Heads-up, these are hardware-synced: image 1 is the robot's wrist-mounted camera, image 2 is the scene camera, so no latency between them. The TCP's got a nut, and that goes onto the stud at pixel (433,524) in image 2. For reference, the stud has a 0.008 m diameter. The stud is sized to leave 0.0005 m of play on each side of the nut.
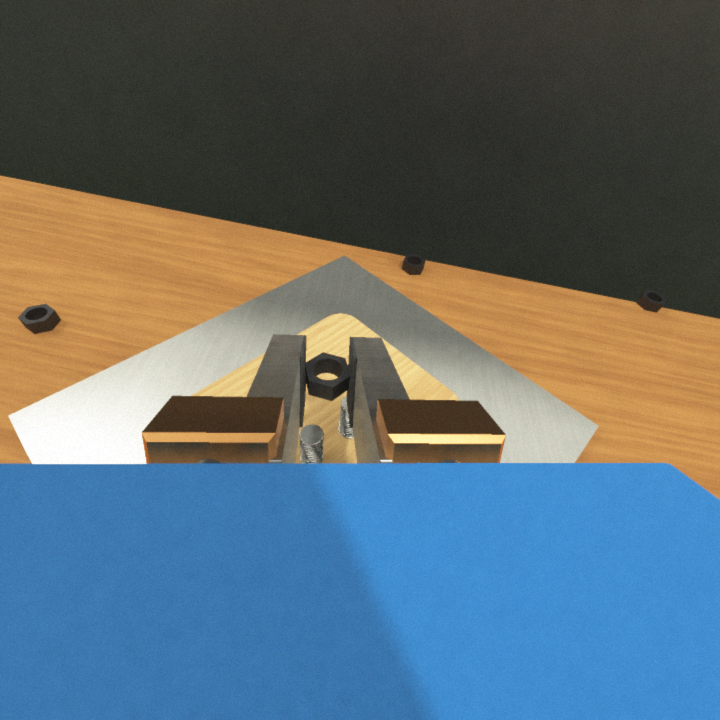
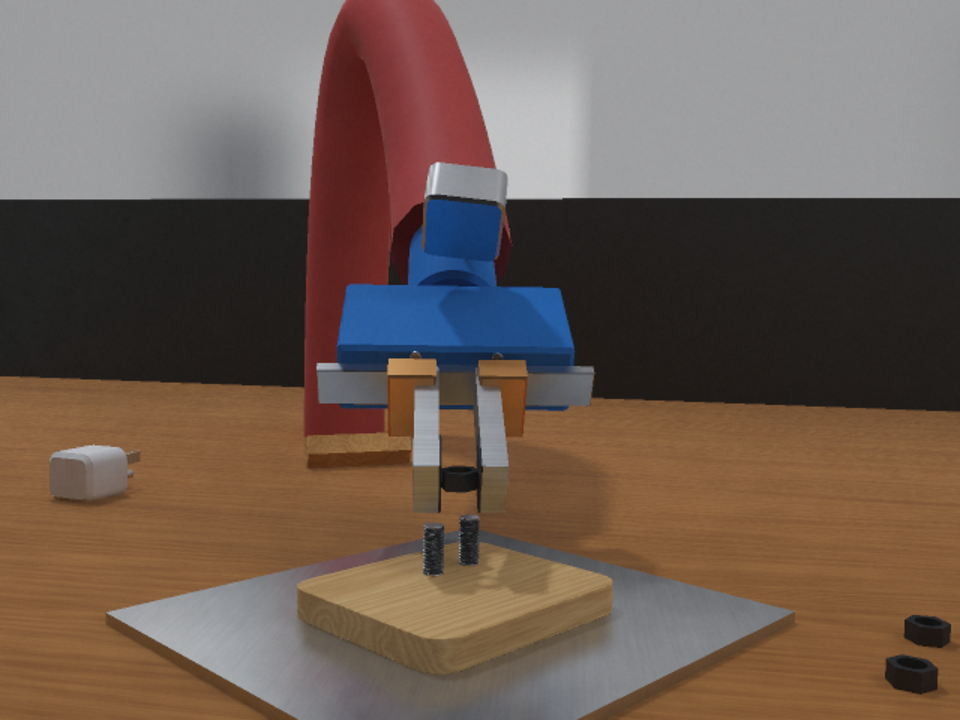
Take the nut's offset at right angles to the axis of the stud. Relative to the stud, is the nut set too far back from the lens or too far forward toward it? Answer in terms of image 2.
Too far back from the lens, 2.2 mm.

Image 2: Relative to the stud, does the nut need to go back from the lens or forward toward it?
Forward toward the lens, 2.2 mm.

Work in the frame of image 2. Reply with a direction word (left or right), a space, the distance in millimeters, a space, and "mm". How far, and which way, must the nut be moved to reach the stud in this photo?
left 9.2 mm

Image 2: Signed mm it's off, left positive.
-9.2 mm
